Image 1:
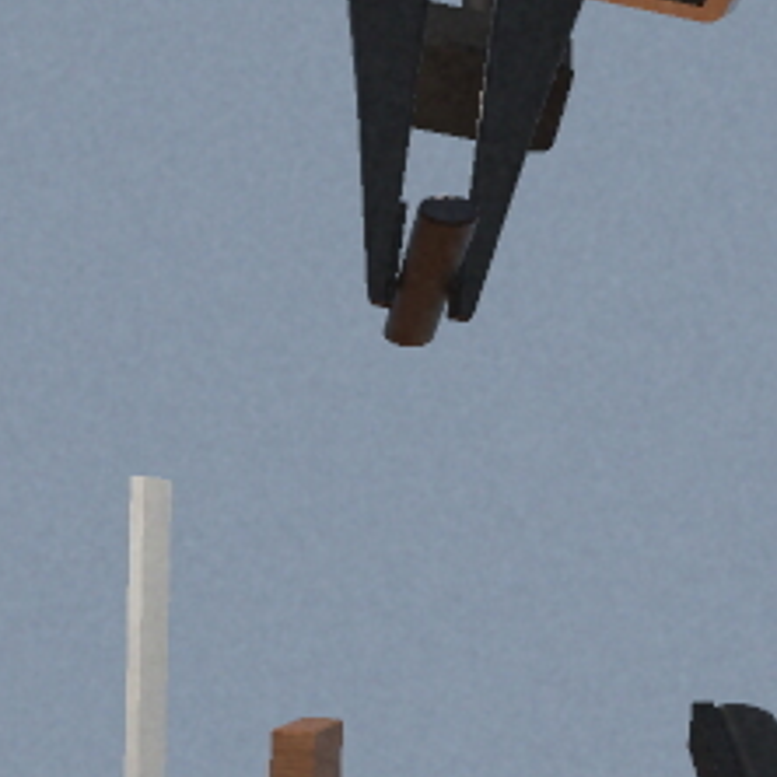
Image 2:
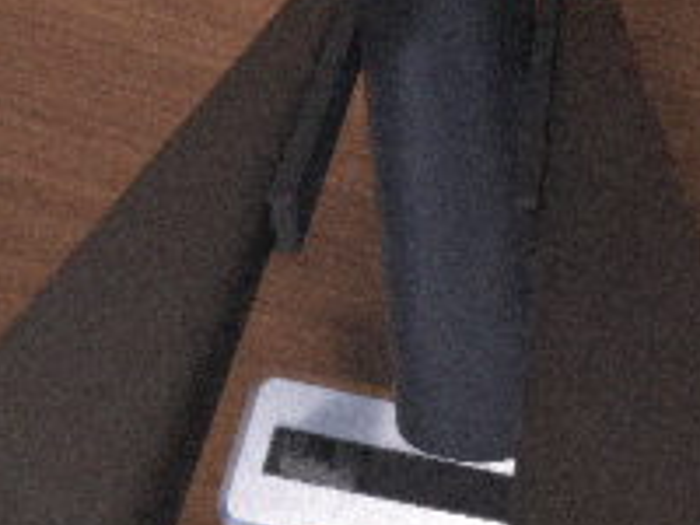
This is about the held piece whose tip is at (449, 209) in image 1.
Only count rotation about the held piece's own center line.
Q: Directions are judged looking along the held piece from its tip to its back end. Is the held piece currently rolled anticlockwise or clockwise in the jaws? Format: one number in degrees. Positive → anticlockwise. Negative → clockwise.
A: 7
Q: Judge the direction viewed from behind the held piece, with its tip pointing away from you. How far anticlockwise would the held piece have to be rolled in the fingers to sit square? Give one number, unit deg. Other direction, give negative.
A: 7
